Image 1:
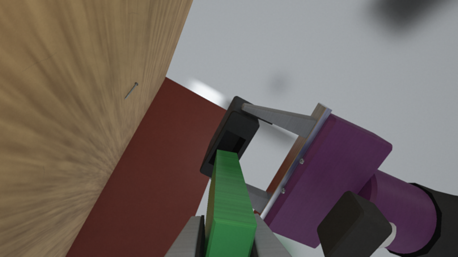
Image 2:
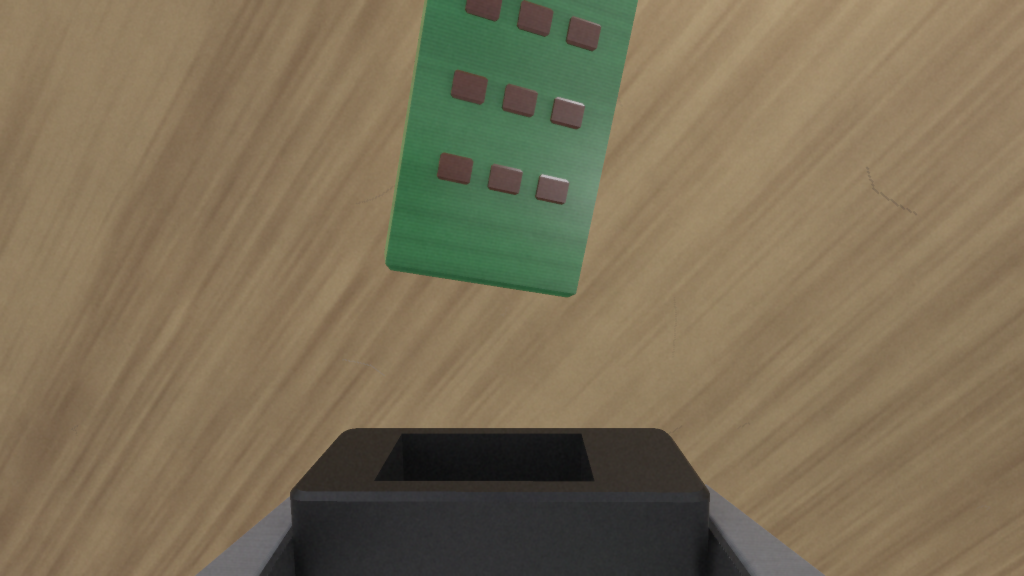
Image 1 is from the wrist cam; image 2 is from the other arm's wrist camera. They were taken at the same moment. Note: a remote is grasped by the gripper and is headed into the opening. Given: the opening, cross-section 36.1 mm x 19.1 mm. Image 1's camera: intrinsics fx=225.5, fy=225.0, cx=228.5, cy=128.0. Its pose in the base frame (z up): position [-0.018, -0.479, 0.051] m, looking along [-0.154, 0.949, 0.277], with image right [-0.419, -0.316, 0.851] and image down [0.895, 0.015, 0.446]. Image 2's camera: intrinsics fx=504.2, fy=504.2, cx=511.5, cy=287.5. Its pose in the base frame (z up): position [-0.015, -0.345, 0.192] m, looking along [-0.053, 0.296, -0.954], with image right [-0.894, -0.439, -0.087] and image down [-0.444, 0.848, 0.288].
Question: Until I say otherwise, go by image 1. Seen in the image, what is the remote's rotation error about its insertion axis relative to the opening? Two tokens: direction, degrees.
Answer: anticlockwise 16

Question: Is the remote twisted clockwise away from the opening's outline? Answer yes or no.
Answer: No

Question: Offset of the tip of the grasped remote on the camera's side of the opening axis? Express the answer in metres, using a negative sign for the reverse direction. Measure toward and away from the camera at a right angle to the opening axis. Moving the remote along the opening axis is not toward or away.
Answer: -0.001

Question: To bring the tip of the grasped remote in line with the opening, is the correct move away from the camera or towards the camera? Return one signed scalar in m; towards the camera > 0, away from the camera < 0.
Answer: 0.001

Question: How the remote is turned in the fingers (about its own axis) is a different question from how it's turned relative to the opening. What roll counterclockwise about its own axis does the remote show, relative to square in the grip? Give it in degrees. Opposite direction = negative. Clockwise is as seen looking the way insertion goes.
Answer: -13

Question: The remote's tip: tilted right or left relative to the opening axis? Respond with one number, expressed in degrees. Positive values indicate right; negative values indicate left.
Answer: -4

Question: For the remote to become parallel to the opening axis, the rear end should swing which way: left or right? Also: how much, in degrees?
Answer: Left, 4°

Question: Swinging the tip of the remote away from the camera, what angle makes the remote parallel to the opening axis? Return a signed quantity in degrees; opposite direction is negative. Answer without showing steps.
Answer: -11

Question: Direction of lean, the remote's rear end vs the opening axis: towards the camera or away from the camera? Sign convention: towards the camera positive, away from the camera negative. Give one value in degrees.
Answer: 11
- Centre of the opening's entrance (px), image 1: [226, 151]
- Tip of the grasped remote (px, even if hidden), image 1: [222, 171]
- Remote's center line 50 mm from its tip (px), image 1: [223, 203]
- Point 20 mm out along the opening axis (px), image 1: [225, 162]
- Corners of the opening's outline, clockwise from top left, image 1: [226, 129], [246, 139], [226, 172], [208, 162]
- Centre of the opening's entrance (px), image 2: [487, 454]
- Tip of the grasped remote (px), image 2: [476, 278]
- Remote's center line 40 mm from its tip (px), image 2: [520, 40]
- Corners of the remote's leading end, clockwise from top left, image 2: [388, 260], [544, 284], [567, 297], [390, 270]
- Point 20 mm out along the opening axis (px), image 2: [486, 347]
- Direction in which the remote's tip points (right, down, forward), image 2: [-0.19, 0.97, 0.13]
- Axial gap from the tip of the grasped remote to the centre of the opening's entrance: 0.032 m
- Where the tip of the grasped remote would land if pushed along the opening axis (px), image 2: [479, 454]
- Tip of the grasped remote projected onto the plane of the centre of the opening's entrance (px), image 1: [225, 152]

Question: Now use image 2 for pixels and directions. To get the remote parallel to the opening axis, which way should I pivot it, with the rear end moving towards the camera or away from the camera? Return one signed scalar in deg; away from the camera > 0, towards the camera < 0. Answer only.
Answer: 1
